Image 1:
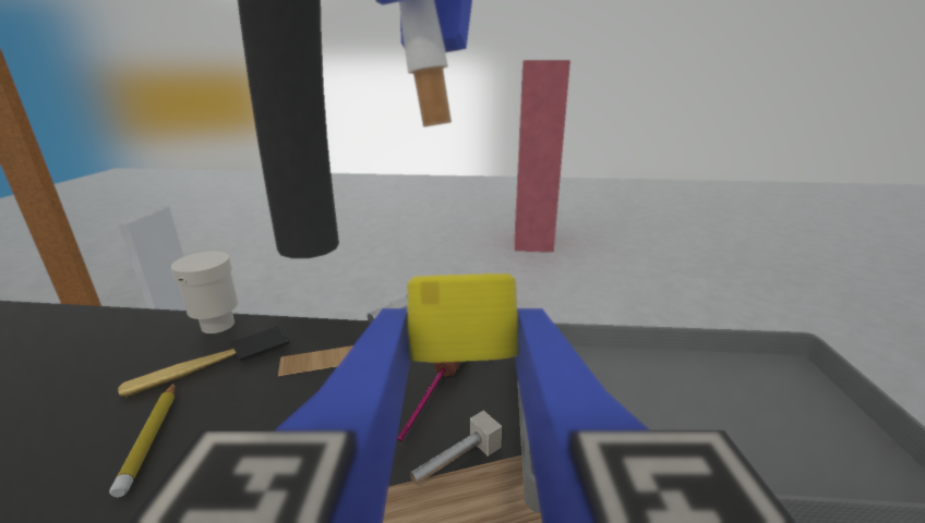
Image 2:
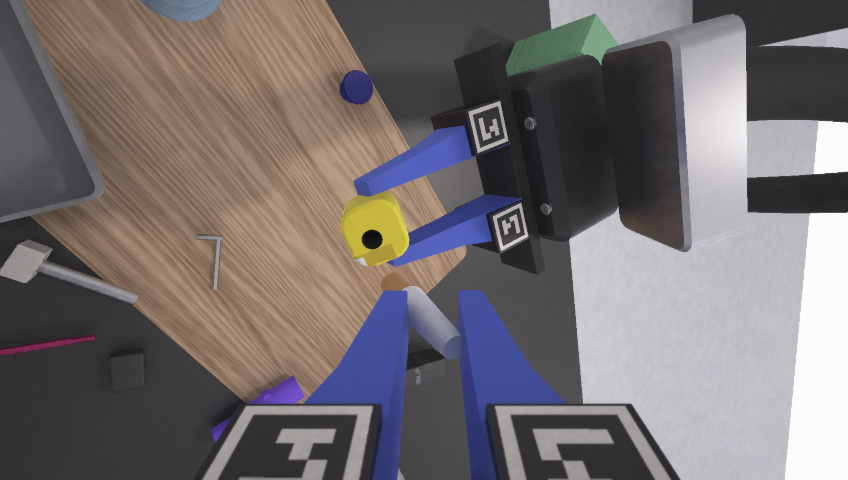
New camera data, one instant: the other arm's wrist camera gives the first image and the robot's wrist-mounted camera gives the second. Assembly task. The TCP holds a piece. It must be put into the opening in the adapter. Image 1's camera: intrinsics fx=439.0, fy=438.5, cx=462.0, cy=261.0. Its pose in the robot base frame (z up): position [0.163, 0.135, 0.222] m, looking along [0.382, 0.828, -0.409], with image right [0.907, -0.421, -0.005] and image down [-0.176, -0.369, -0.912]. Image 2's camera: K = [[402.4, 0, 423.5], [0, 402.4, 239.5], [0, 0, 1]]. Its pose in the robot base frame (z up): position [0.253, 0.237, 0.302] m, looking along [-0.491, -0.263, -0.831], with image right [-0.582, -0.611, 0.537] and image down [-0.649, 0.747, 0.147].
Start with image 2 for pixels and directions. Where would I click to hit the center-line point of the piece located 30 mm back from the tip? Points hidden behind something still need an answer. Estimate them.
(451, 344)
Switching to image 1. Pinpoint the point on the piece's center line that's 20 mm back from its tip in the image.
(419, 18)
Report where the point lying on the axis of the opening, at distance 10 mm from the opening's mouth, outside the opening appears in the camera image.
(452, 229)
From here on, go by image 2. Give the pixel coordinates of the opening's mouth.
(372, 239)
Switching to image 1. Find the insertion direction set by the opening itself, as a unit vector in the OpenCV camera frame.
[0.03, 1.00, -0.06]
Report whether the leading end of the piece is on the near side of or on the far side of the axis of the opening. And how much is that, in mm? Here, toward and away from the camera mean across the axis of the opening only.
Near side, 5 mm
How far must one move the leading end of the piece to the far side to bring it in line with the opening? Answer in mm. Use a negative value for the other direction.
+5
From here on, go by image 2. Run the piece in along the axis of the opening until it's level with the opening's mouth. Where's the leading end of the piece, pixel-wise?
(387, 241)
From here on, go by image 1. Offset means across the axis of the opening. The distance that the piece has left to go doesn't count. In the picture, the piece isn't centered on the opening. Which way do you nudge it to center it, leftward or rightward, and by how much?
Rightward, 3 mm
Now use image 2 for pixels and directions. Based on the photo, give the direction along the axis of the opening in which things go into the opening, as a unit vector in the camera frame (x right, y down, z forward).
[-0.11, -0.35, 0.93]
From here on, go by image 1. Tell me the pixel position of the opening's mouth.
(454, 276)
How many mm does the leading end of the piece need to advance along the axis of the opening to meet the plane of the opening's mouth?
31 mm
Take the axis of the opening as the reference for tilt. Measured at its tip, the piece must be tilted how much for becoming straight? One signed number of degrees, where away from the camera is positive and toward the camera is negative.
-20.7°
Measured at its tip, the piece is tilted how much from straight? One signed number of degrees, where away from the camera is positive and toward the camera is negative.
+20.7°
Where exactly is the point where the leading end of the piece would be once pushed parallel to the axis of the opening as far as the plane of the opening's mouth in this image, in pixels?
(442, 276)
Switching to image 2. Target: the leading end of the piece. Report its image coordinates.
(391, 282)
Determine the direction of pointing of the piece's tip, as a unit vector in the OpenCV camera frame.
[-0.48, -0.33, 0.81]
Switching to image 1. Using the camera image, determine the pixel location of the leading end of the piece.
(437, 125)
